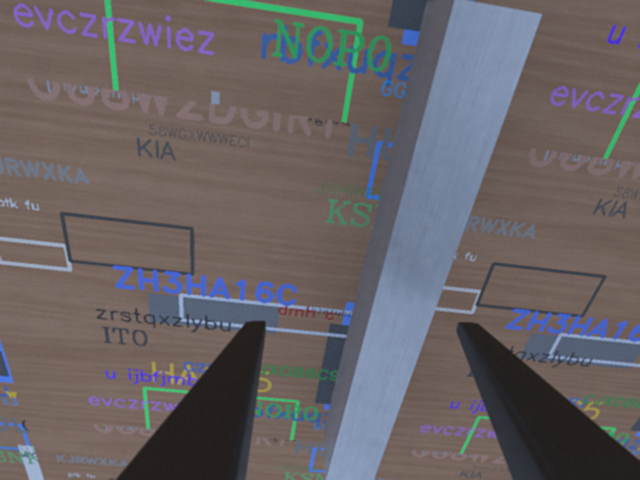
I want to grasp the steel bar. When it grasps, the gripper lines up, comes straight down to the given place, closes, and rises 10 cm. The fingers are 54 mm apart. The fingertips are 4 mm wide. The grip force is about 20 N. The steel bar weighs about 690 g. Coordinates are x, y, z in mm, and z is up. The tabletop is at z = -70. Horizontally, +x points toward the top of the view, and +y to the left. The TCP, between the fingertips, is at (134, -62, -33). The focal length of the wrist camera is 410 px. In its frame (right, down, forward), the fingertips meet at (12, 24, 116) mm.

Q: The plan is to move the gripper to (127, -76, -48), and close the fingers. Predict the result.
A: It's held firmly, and lifts cleanly.
